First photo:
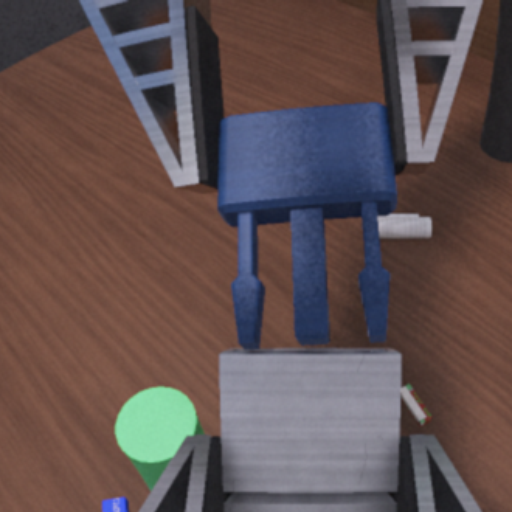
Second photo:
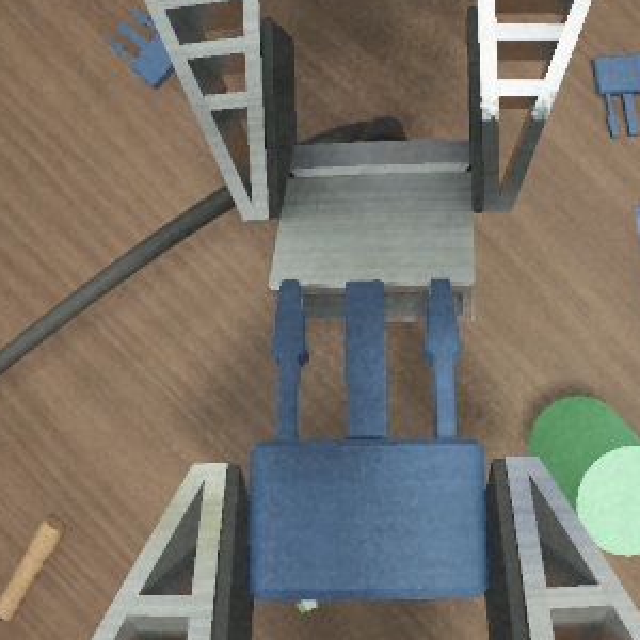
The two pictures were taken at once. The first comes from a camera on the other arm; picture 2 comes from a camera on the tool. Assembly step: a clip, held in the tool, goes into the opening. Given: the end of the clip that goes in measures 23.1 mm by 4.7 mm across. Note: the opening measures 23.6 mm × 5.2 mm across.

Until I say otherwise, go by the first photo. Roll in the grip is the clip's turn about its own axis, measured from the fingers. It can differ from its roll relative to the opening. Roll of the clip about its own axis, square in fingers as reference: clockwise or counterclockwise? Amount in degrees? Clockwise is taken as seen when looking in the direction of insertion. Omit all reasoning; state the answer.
0 deg

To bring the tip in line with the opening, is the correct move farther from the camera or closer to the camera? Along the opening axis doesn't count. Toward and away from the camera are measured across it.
farther

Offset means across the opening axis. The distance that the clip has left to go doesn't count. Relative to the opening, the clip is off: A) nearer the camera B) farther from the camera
A

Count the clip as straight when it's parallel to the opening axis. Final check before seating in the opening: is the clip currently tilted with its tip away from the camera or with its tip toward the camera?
It is tilted with its tip 16° toward the camera.

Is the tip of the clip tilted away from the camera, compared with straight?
No

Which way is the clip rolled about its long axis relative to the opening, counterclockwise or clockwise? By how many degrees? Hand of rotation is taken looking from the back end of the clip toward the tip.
6 deg clockwise

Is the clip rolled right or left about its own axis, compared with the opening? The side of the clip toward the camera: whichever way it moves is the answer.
left
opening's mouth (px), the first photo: [310, 349]
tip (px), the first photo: [312, 342]
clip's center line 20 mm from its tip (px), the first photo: [307, 214]
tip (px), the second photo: [365, 286]
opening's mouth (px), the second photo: [373, 305]
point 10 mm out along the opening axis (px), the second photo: [368, 367]
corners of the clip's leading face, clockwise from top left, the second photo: [280, 280], [449, 277], [446, 293], [284, 295]
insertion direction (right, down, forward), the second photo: [0.05, -0.88, 0.47]
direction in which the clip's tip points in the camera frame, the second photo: [-0.02, -0.98, 0.22]
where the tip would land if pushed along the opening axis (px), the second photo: [365, 277]
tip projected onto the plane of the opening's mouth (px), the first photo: [312, 352]

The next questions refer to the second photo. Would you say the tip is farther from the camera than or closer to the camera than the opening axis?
closer
